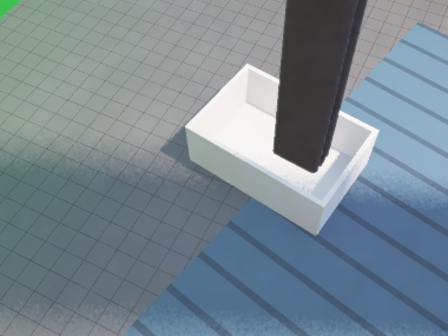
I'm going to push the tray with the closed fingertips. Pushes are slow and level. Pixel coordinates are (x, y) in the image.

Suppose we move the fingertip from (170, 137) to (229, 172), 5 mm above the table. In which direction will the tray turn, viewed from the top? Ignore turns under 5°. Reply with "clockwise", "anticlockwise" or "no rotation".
anticlockwise
